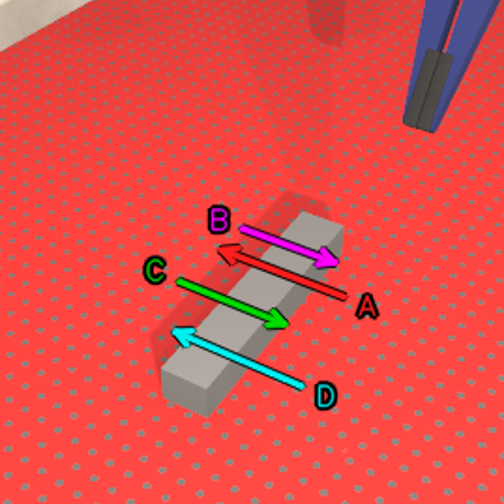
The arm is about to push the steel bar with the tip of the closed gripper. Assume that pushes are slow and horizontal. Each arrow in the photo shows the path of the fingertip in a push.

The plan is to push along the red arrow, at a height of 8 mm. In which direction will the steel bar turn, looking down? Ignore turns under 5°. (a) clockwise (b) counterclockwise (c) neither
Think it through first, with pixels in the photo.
The push goes from [344, 296] to [221, 249].
In the photo, it goes mostly left.
The center of mass is at [258, 306].
The push's line passes above the center of mass.
Pushing left, above the center of mass, turns it counterclockwise.
Answer: b
